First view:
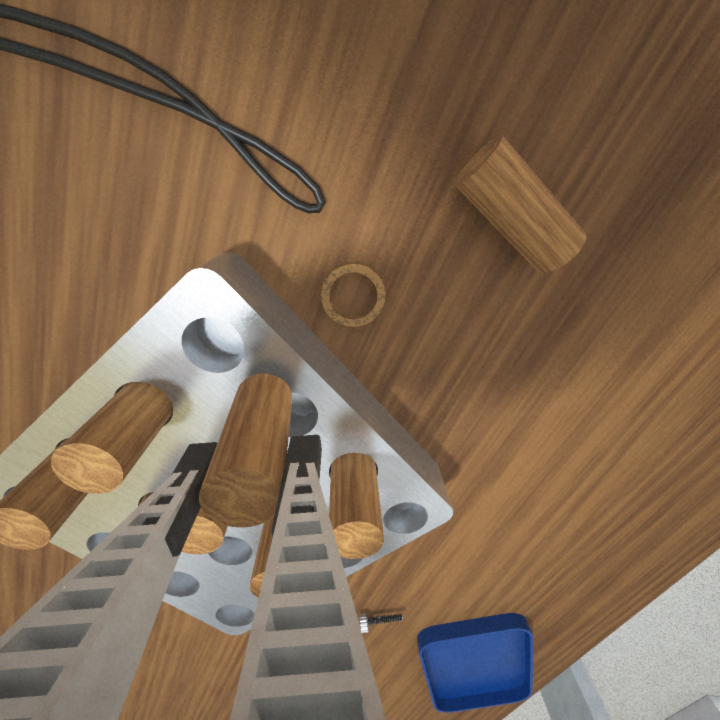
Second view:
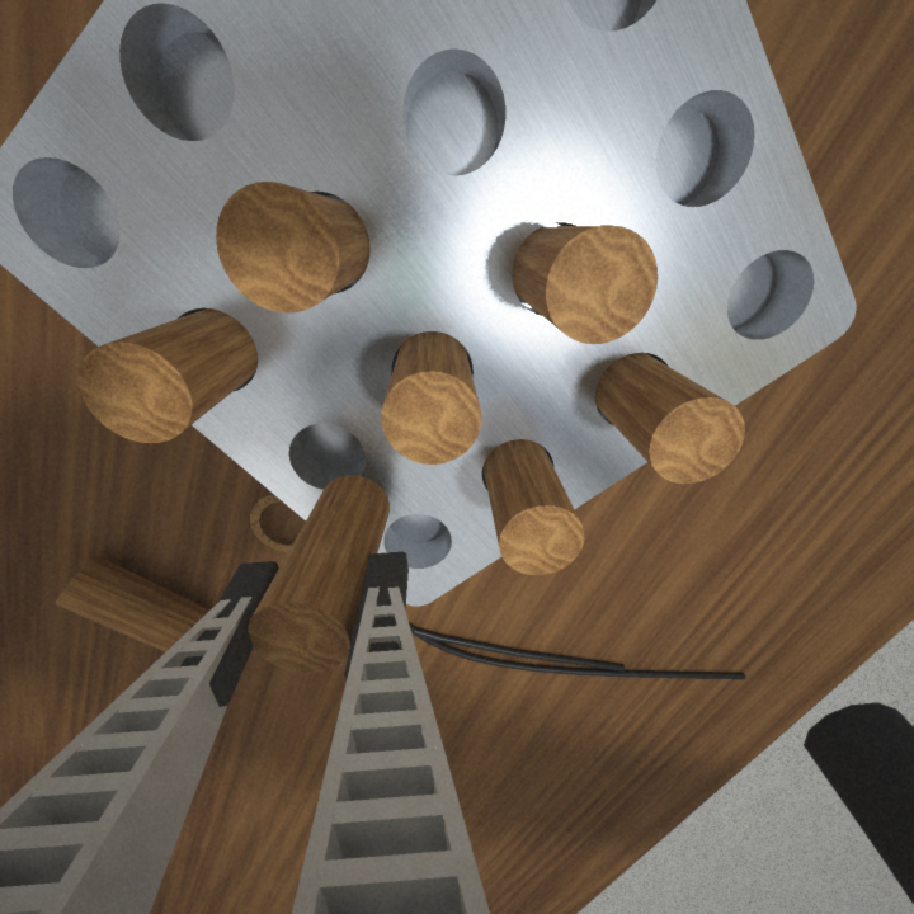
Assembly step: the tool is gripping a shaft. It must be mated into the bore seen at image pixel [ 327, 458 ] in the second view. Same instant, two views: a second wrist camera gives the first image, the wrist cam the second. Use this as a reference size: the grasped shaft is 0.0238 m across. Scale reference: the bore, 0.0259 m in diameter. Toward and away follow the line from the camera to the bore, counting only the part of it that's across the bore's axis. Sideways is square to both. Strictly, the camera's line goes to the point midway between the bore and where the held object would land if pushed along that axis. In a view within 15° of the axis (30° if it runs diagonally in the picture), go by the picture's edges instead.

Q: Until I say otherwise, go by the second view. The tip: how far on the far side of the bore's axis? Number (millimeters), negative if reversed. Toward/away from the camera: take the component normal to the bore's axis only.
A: +9.9

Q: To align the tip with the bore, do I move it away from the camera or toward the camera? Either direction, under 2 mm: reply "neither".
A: toward

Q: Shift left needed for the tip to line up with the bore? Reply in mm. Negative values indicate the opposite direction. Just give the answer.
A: +14.3

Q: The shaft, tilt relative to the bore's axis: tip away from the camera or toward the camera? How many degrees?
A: toward, 2.4 degrees

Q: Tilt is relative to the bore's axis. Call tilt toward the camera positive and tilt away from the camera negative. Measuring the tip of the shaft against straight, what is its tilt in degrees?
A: +2.4°
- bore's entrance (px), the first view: (290, 415)
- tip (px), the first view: (264, 397)
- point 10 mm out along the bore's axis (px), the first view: (287, 428)
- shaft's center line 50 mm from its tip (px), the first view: (245, 482)
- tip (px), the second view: (355, 505)
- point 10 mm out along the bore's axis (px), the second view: (321, 472)
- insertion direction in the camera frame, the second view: [-0.04, -0.45, 0.89]
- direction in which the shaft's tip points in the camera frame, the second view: [0.03, -0.46, 0.89]
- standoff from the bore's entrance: 6.9 mm
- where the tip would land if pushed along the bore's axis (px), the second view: (358, 494)
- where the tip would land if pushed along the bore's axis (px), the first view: (267, 389)
